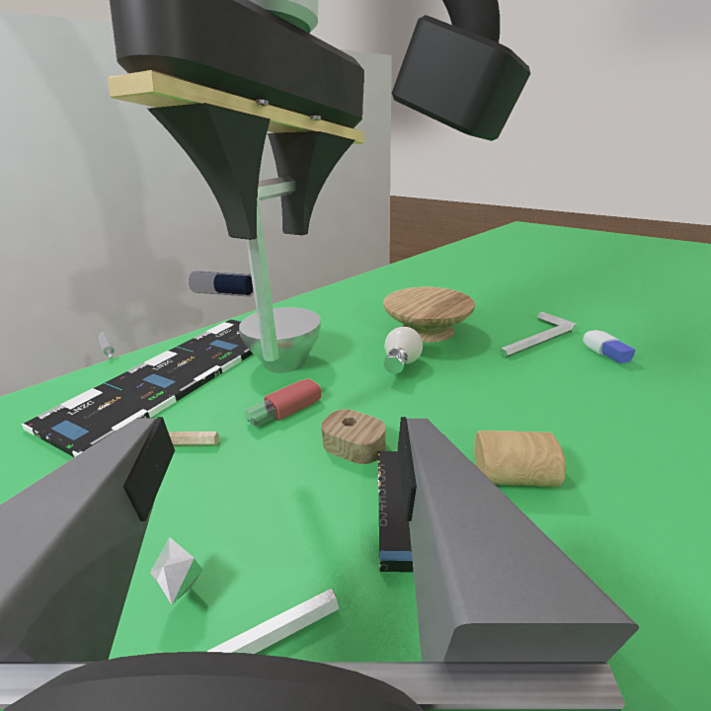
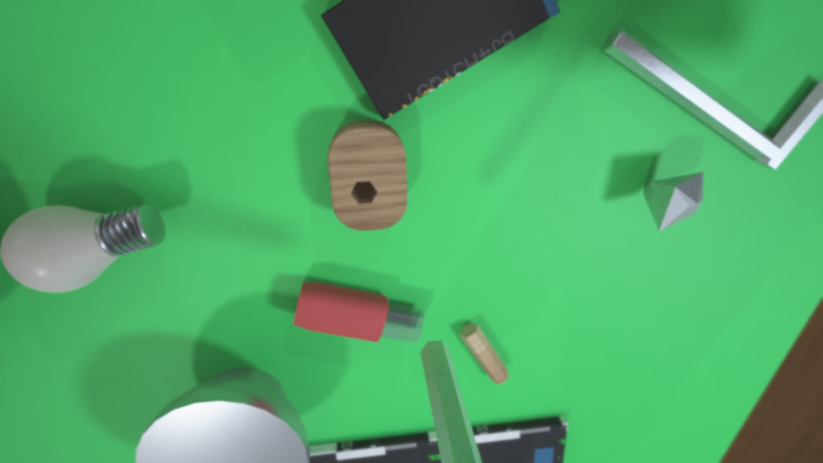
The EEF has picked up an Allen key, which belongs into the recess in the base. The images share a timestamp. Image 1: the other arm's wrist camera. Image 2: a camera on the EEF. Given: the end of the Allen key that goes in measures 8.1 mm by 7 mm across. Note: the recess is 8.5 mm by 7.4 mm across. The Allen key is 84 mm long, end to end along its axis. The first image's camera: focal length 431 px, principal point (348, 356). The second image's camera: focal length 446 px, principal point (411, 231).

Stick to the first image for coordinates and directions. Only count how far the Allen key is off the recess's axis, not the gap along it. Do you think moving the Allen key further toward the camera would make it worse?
No

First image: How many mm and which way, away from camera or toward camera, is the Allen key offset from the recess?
8.4 mm away from the camera.

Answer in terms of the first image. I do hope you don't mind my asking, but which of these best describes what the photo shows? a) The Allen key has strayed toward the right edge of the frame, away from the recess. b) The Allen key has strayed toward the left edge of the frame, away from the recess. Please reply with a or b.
b

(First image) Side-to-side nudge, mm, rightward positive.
38.0 mm
